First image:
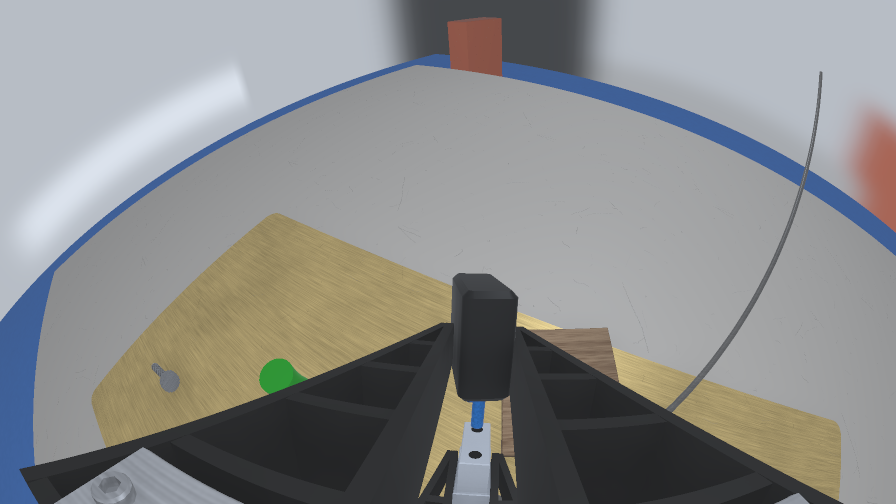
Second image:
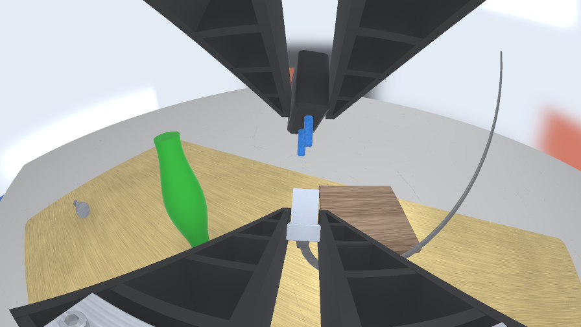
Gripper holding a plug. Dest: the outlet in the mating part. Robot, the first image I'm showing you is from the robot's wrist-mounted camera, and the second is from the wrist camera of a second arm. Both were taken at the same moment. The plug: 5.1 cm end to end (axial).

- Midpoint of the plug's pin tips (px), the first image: (473, 412)
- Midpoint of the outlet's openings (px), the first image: (476, 441)
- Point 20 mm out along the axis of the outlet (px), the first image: (479, 401)
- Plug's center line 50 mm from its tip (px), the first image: (481, 282)
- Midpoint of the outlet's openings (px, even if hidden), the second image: (306, 191)
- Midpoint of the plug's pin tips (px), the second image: (304, 151)
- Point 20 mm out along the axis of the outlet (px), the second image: (308, 154)
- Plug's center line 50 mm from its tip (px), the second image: (307, 70)
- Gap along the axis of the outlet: 20 mm
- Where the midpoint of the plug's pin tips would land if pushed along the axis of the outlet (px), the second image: (301, 189)
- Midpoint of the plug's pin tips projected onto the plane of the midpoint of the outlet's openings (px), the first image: (470, 452)
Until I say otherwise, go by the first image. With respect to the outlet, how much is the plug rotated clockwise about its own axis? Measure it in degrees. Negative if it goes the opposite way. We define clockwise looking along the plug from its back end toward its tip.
-10
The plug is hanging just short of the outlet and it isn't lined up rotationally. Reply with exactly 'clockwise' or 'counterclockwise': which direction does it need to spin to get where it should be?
clockwise
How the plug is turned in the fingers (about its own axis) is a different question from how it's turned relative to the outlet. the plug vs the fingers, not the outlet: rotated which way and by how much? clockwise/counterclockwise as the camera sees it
counterclockwise, 10°
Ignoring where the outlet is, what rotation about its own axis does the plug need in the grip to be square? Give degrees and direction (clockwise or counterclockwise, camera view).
10° clockwise
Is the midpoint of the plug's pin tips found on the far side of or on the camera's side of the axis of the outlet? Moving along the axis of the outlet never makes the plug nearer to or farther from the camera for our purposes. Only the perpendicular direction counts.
Camera's side
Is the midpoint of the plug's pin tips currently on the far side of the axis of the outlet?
No
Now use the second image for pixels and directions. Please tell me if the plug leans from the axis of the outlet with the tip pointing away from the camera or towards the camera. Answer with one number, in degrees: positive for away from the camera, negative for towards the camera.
0
